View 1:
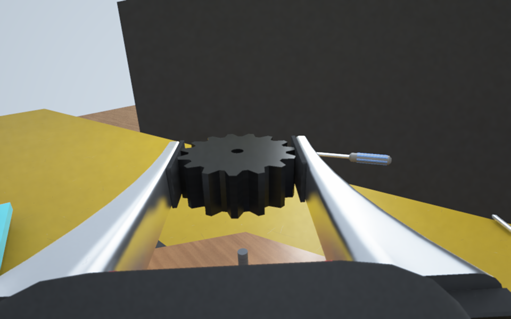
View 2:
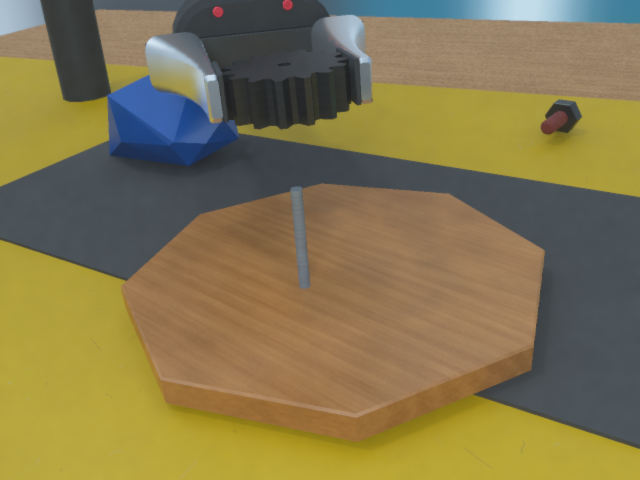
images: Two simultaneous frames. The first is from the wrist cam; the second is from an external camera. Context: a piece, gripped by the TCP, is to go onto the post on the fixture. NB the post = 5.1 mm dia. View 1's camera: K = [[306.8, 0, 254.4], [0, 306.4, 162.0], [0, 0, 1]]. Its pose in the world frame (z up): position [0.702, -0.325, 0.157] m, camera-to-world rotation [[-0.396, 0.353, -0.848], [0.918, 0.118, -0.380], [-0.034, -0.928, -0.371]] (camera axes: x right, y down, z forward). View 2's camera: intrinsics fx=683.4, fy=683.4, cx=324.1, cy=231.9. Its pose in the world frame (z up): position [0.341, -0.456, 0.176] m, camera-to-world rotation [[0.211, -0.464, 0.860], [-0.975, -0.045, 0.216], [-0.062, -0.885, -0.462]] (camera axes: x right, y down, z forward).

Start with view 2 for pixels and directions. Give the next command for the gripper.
It's lined up and straight, so push it straight on.

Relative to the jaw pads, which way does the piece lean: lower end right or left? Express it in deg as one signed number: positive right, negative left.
+1.1

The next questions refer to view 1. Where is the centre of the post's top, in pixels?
[242, 251]

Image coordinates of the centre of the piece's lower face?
[238, 188]

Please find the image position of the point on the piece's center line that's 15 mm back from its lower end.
[237, 156]

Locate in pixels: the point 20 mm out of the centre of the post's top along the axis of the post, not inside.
[240, 216]

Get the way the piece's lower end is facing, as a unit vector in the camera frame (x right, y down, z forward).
[0.02, 0.92, 0.38]

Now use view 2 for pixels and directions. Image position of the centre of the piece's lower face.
[289, 108]

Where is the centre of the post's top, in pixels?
[296, 188]

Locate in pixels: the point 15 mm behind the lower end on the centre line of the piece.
[284, 71]

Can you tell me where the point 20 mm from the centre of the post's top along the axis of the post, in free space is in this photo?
[292, 143]

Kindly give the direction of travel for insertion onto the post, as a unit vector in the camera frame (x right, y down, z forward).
[0.06, 0.88, 0.46]

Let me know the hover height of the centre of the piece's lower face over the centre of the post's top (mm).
35 mm

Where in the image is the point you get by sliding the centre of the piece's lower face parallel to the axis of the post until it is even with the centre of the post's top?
[296, 188]

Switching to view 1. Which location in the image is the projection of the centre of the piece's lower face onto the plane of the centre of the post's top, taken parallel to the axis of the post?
[242, 251]

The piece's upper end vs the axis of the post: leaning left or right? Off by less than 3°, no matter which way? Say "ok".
ok

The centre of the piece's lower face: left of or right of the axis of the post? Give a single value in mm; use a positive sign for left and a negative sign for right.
0
